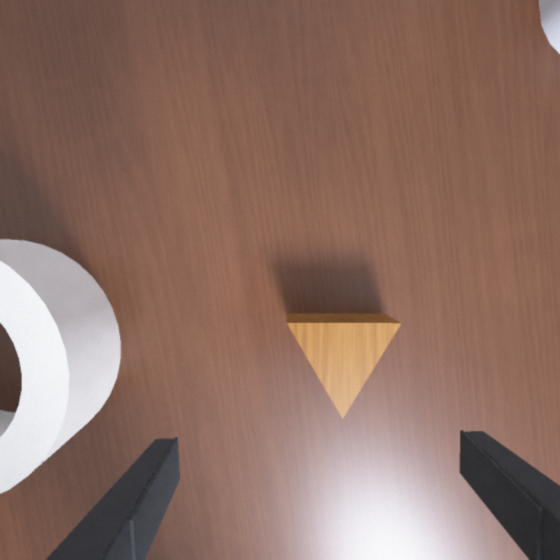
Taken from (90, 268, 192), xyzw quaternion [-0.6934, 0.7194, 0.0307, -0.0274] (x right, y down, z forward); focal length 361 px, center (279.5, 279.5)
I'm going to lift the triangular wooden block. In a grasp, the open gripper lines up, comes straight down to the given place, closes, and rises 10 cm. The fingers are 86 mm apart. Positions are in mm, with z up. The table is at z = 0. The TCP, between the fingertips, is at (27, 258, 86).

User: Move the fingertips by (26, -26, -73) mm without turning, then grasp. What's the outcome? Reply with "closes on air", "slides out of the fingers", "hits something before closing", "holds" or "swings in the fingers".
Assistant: holds

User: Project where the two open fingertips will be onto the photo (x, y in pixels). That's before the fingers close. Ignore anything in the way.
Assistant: (267, 323) and (439, 318)

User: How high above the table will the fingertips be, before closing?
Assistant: 13 mm

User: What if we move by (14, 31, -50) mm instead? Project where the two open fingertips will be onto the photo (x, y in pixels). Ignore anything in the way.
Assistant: (138, 364) and (332, 359)
